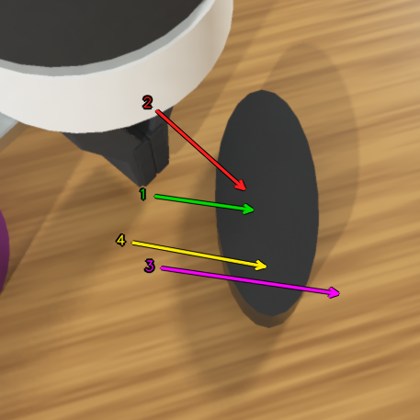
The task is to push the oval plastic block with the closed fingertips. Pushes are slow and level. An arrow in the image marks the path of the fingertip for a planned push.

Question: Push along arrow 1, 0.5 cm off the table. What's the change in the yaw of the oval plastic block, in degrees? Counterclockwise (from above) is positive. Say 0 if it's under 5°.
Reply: 0
